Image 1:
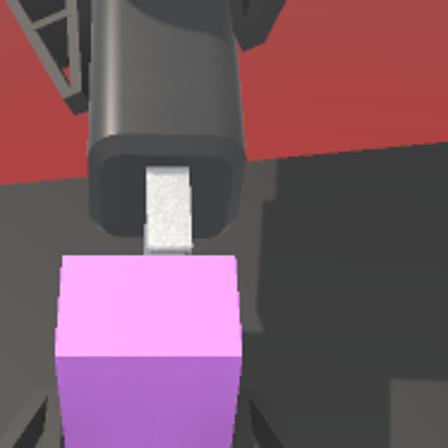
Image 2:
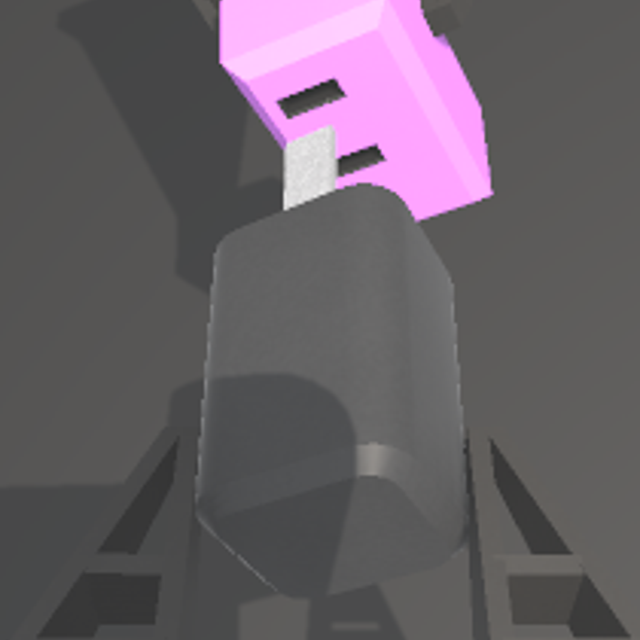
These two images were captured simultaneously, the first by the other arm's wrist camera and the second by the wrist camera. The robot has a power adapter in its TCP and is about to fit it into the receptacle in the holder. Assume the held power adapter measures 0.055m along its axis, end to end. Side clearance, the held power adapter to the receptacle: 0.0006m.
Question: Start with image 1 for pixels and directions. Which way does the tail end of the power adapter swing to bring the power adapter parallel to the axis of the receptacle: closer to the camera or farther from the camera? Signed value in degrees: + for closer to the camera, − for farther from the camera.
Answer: -7

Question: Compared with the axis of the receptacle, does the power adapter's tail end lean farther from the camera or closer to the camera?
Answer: Closer

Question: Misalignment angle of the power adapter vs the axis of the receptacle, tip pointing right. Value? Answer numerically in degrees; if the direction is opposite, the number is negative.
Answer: 1

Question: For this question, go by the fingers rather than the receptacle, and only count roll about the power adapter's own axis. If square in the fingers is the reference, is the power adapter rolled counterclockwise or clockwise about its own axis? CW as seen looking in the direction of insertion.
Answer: Counterclockwise

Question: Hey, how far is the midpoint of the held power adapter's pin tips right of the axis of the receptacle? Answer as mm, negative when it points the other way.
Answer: 0

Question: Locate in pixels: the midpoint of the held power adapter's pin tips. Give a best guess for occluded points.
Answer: (167, 280)

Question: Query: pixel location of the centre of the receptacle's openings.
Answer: (169, 320)

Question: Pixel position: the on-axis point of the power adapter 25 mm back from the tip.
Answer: (164, 154)

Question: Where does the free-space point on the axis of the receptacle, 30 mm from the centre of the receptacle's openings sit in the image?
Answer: (167, 180)

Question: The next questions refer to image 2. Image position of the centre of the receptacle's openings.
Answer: (332, 131)

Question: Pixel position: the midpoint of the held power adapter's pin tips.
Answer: (335, 172)

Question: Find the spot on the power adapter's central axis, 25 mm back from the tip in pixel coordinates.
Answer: (334, 318)

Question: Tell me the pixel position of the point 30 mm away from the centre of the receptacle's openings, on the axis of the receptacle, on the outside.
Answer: (342, 319)

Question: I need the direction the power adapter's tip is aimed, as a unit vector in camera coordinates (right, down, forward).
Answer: [0.00, -0.82, 0.57]

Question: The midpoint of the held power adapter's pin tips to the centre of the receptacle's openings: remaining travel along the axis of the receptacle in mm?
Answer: 7 mm

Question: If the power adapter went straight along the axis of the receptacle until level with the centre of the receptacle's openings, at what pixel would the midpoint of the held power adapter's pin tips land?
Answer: (332, 129)

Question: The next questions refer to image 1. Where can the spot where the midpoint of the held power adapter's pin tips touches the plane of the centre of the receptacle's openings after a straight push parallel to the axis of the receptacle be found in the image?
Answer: (167, 318)

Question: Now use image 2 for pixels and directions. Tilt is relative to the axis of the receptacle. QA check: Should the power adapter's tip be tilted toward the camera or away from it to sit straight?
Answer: The tip should be tilted 6° toward the camera.

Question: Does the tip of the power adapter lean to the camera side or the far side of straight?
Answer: It leans to the far side, by 6°.

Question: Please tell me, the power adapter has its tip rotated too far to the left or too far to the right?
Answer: Too far to the right.

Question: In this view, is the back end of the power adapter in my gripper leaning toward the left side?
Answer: Yes
